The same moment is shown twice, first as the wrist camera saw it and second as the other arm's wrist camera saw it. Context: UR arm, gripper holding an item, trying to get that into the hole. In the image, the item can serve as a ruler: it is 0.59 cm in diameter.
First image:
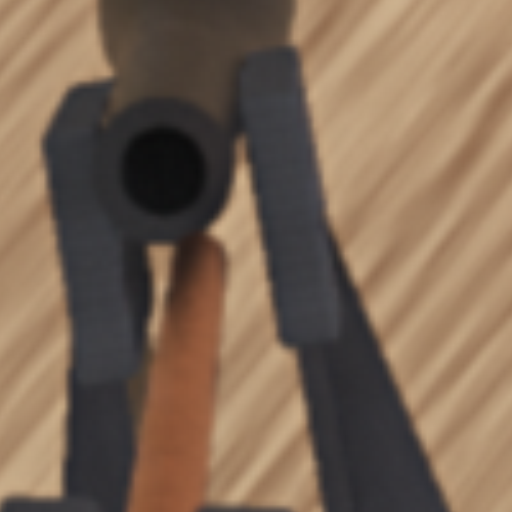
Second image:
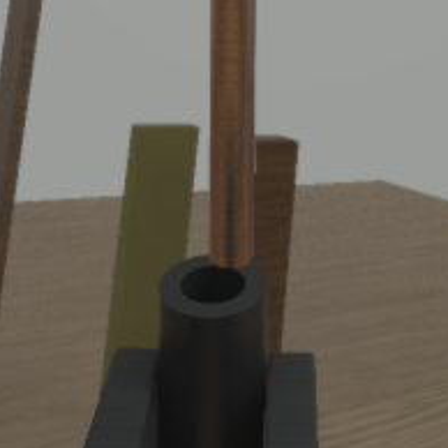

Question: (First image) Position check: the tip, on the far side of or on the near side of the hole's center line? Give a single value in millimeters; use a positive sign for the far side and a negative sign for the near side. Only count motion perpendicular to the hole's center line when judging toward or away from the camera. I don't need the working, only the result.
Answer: 5

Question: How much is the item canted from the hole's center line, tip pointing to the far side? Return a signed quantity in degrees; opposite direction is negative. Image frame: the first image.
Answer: 0
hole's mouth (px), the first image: [163, 170]
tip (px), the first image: [199, 261]
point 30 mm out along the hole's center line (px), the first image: [141, 281]
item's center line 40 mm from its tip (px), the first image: [175, 446]
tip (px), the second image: [231, 255]
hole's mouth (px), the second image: [213, 284]
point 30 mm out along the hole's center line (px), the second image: [214, 74]
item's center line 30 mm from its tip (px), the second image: [233, 32]
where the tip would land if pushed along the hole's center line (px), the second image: [231, 314]
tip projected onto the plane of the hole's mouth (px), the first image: [203, 232]
